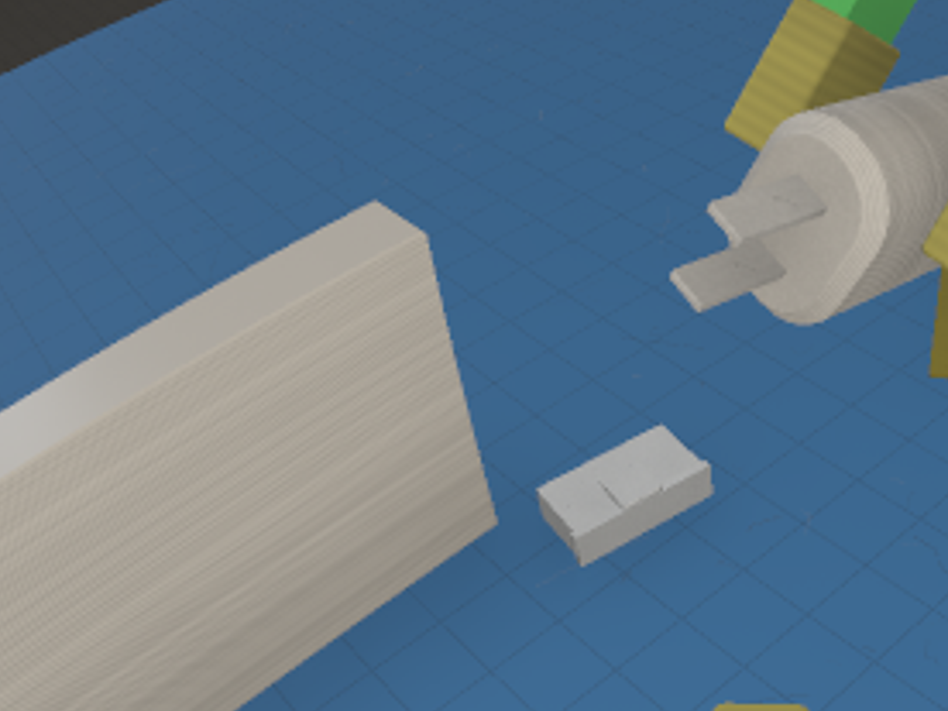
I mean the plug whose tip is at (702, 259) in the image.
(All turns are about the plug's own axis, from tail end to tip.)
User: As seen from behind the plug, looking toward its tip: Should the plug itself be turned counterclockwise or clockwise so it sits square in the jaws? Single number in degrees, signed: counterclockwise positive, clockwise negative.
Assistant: -15
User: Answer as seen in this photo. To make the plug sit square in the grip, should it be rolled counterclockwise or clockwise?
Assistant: counterclockwise
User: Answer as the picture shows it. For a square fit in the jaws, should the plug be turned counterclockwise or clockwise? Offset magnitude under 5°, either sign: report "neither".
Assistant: counterclockwise
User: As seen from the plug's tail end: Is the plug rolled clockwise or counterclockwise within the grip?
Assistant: counterclockwise
